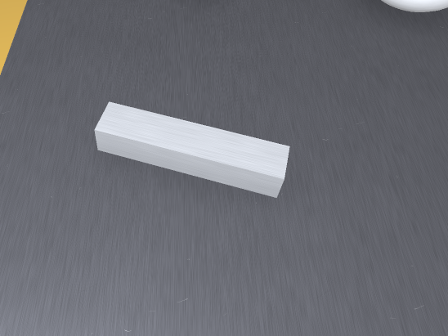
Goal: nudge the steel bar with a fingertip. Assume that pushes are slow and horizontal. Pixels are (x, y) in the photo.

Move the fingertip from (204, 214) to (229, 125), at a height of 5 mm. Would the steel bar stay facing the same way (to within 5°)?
No
